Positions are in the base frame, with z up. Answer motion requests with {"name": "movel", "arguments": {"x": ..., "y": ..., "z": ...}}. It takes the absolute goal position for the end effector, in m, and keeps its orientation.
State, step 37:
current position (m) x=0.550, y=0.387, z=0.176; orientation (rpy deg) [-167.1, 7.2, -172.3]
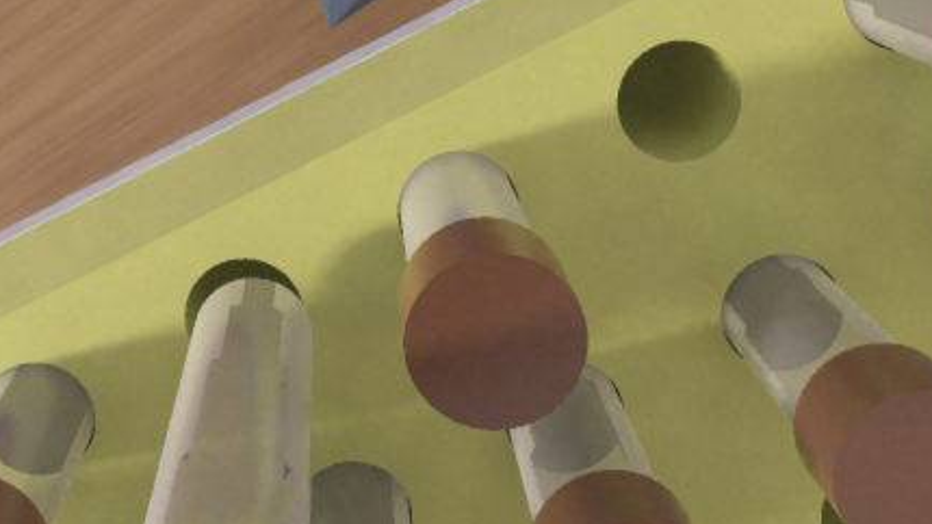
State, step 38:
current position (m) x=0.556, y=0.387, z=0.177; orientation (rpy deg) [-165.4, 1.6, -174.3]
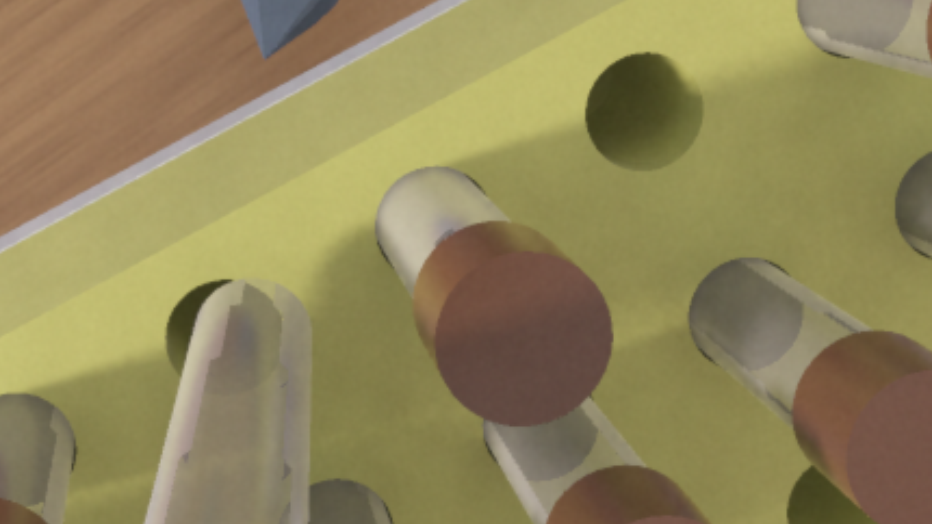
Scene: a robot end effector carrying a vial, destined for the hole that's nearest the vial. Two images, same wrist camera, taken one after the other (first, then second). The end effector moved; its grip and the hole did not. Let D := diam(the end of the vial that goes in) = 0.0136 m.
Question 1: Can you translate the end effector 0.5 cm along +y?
{"name": "movel", "arguments": {"x": 0.556, "y": 0.392, "z": 0.177}}

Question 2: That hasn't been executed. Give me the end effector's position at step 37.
x=0.550, y=0.387, z=0.176

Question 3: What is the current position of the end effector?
x=0.556, y=0.387, z=0.177
